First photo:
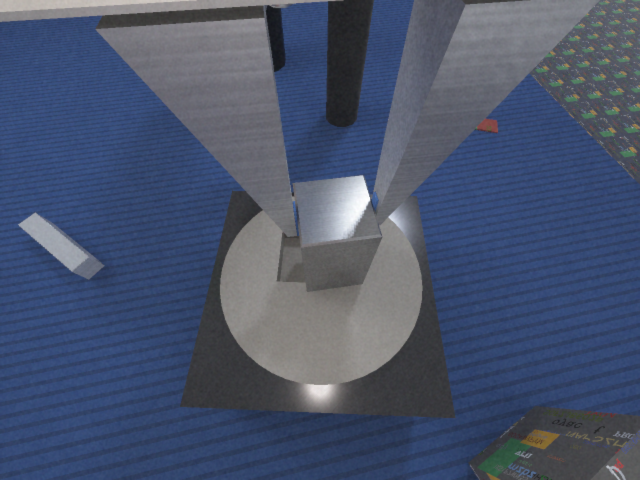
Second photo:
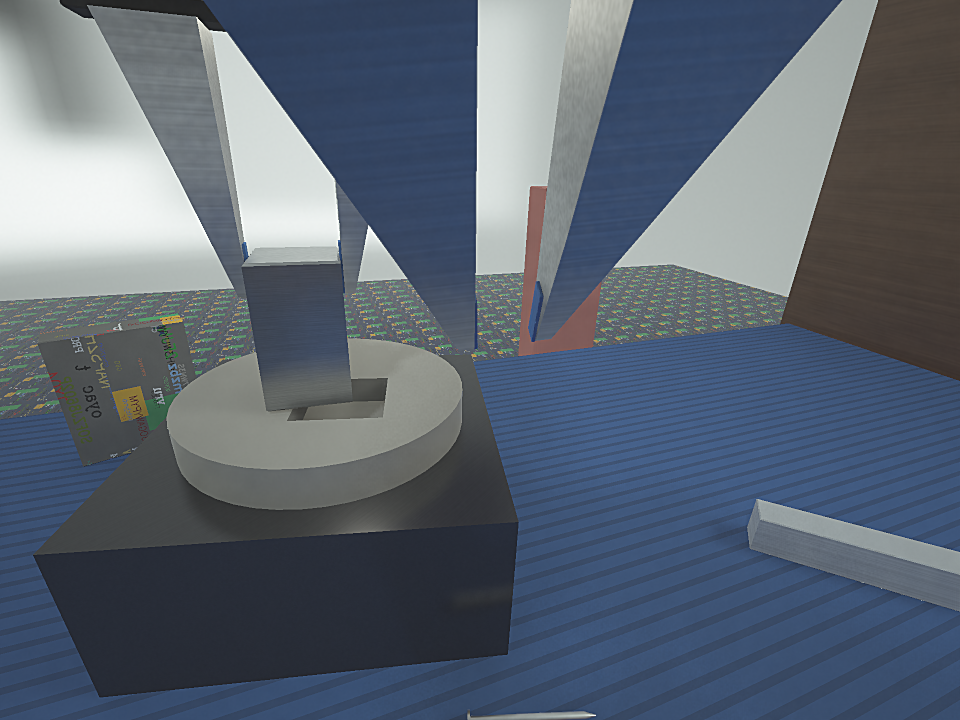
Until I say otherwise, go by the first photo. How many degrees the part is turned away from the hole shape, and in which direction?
10° counterclockwise

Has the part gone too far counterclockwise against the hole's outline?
Yes

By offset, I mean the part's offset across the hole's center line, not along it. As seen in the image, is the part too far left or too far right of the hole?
Too far right

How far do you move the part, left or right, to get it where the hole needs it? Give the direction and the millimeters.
15.5 mm left

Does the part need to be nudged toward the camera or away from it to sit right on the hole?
Away from it

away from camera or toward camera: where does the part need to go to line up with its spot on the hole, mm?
away from camera, 7.2 mm

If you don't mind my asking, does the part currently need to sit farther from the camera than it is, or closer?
farther
